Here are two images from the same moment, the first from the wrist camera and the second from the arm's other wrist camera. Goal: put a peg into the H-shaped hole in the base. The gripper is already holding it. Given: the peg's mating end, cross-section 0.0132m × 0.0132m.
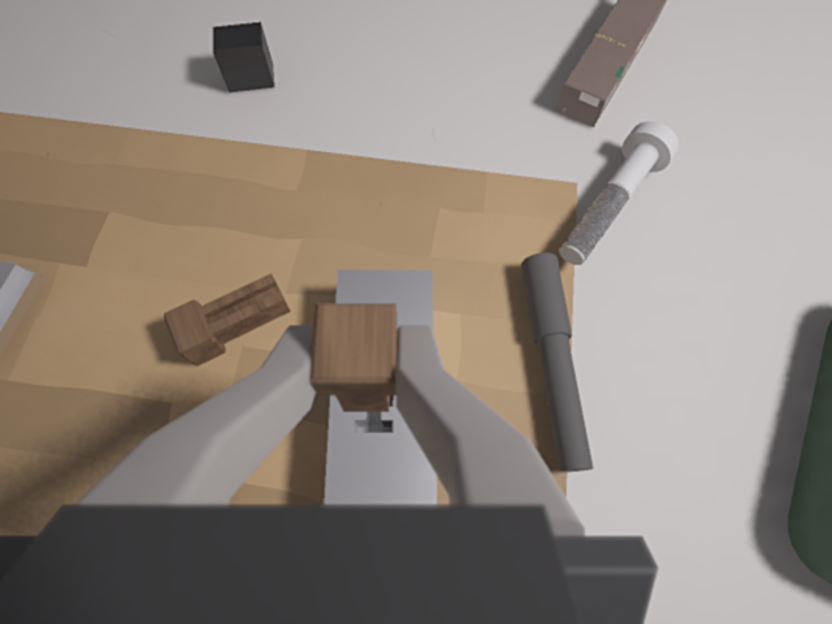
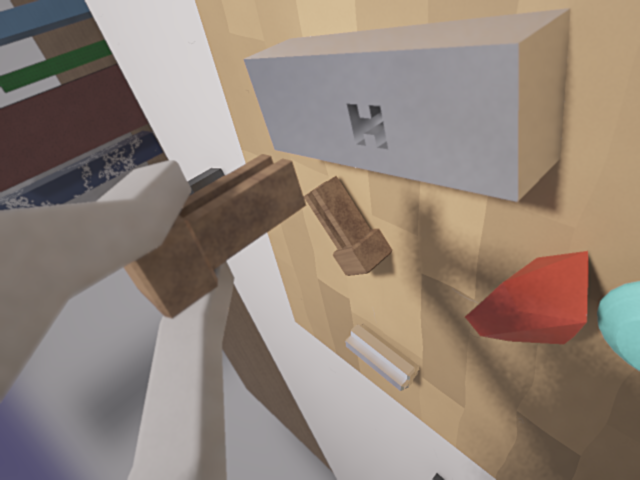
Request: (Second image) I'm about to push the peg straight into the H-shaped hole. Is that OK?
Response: Yes. It's lined up and straight, so push it straight in.

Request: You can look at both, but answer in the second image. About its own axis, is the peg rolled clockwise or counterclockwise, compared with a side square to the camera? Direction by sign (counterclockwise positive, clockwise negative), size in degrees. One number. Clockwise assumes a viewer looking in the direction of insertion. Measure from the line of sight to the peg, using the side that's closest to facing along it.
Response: -28

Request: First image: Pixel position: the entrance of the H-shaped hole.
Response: (374, 413)

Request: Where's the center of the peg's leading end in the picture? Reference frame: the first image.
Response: (367, 389)

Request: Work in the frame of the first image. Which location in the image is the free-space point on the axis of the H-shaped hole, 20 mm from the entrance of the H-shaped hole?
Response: (370, 400)

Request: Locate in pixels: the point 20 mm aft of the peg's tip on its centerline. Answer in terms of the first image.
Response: (362, 371)

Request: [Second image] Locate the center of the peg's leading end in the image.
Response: (284, 179)

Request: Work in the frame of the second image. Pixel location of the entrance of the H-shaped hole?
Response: (367, 126)

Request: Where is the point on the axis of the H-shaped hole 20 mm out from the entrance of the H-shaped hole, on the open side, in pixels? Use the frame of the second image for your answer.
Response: (320, 156)

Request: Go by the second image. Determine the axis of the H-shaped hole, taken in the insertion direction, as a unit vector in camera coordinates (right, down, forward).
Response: [0.71, -0.54, 0.45]

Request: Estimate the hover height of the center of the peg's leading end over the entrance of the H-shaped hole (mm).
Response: 33.7

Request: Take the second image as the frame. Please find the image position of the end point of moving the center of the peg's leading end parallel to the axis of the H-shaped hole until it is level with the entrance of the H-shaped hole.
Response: (366, 126)

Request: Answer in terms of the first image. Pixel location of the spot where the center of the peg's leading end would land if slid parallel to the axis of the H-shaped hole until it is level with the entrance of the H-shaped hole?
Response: (374, 412)
